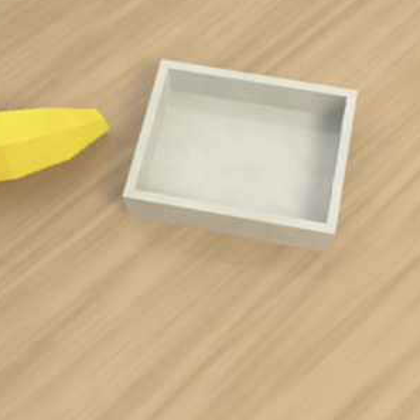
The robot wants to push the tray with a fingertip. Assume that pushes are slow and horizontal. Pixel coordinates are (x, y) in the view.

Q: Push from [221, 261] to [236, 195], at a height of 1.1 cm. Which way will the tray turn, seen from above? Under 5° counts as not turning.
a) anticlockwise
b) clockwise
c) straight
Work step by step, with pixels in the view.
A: In the view, it goes mostly up.
The center of mass is at [243, 157]. Projected to the push's height, it's at [243, 152].
The push's line passes through the center of mass.
Pushing up, through the center of mass, slides it with almost no turn.
Answer: c
